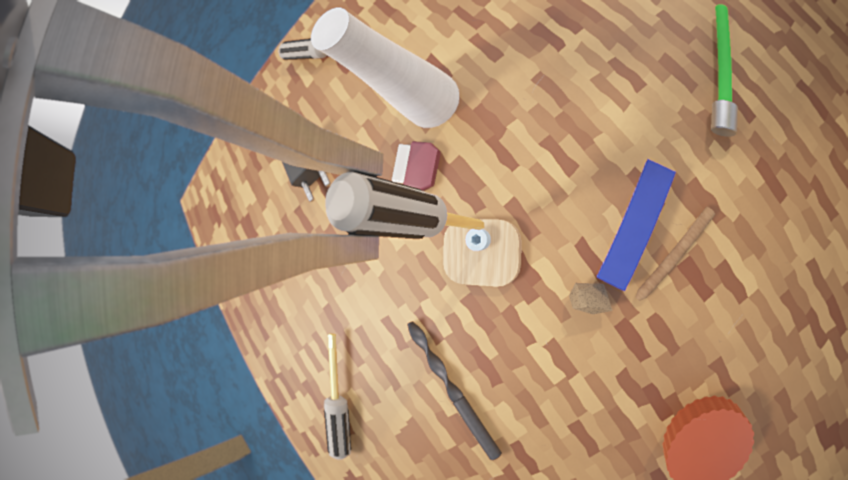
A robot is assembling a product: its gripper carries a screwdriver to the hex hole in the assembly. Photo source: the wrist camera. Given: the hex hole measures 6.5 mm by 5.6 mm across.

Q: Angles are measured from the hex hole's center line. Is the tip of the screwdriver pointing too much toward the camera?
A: Yes

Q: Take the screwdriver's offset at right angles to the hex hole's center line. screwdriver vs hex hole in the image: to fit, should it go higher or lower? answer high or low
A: low

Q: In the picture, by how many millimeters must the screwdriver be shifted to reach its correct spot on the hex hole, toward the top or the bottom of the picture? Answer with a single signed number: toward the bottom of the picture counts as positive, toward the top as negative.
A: +7.9 mm

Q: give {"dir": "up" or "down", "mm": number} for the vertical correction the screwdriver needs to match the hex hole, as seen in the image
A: {"dir": "down", "mm": 7.9}

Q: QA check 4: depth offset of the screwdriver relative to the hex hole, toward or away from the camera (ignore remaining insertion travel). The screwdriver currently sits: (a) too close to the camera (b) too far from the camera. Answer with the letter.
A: a

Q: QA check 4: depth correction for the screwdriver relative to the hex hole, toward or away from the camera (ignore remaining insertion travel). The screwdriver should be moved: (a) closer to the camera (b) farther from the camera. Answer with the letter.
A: b

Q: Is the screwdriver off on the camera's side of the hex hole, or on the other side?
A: the camera's side
